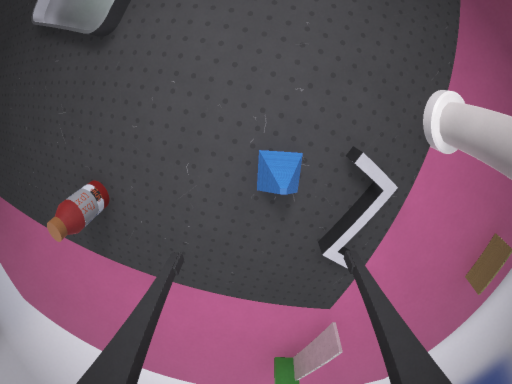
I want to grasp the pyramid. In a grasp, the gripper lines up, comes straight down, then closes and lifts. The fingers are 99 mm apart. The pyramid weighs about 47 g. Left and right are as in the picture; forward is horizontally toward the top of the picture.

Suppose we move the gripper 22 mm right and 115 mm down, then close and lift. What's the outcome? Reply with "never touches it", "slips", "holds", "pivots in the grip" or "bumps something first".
holds
